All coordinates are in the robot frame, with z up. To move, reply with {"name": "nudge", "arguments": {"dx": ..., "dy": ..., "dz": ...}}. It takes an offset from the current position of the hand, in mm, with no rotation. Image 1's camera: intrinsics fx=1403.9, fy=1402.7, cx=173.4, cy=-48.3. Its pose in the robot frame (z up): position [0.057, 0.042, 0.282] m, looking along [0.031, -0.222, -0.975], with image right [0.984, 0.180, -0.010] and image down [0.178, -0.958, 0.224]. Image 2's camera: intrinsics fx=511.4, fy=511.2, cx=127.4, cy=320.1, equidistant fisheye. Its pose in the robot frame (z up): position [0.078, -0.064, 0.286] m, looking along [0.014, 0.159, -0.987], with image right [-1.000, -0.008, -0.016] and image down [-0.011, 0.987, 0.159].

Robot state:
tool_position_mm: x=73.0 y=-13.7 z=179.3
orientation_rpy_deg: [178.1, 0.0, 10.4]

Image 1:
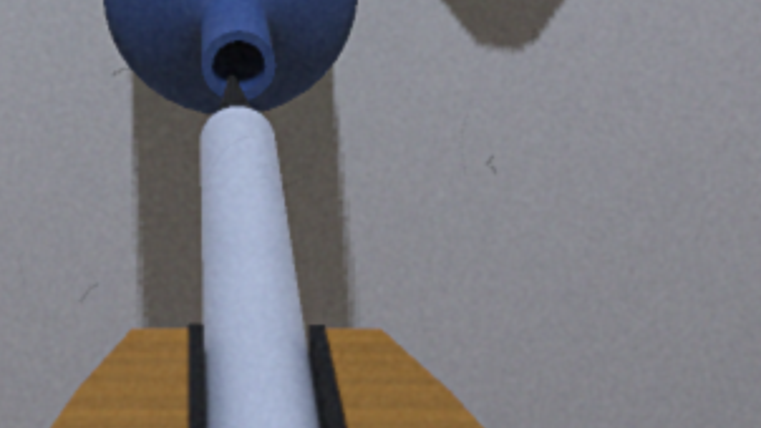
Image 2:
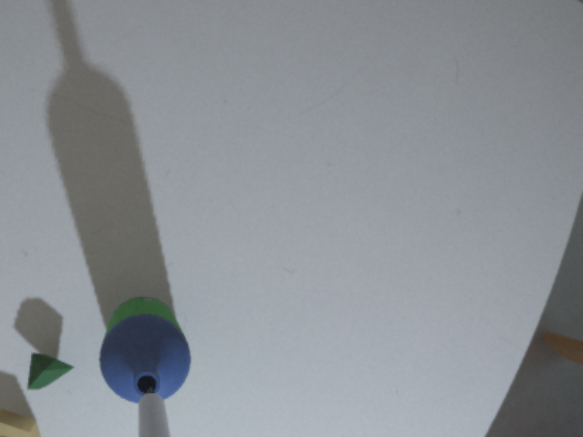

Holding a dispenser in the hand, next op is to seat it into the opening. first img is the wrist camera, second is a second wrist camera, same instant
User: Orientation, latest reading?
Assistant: [178.1, 0.0, 10.4]
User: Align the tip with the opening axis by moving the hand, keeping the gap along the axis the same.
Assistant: {"name": "nudge", "arguments": {"dx": 1.0, "dy": 0.2, "dz": 0.0}}
